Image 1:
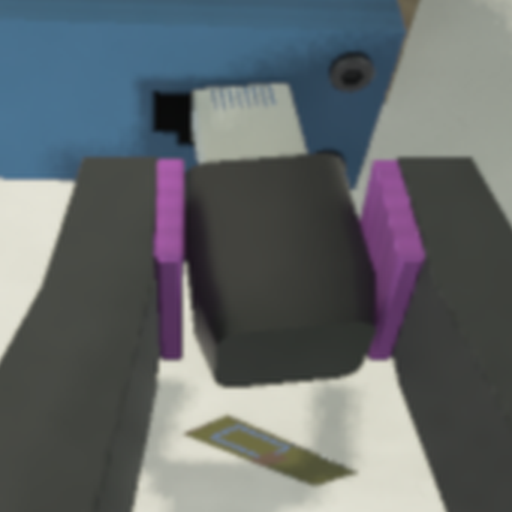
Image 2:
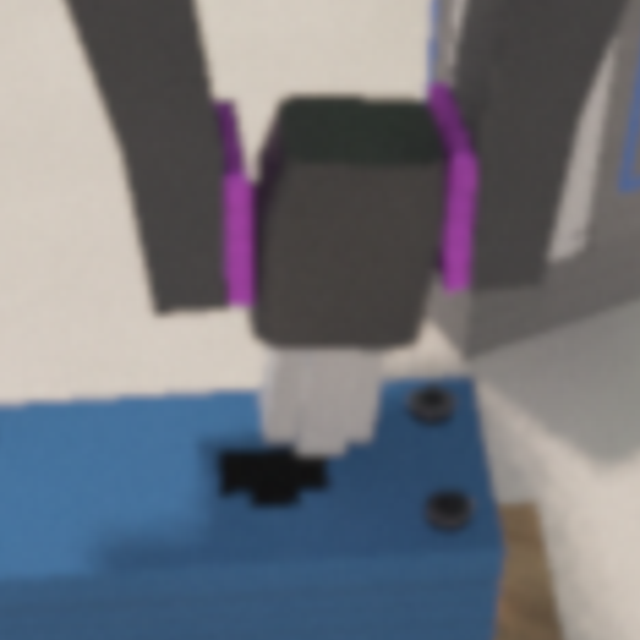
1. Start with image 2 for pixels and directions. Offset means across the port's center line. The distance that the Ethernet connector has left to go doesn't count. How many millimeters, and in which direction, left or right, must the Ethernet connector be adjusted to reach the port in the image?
4.6 mm, left

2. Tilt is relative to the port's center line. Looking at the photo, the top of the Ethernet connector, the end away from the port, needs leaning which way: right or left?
left

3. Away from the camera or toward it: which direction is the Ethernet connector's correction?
Toward the camera.
